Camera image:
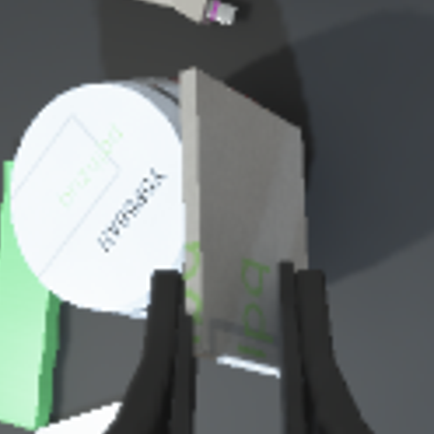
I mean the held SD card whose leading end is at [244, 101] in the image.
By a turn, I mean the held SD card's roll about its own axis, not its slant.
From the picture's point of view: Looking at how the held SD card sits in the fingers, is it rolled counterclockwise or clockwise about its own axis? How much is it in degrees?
32 deg counterclockwise
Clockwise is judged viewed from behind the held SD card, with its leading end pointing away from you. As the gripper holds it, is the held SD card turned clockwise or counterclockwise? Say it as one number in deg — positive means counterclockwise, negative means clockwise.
32
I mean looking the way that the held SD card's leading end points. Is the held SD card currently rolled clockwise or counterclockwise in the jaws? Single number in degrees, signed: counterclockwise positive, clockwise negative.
32
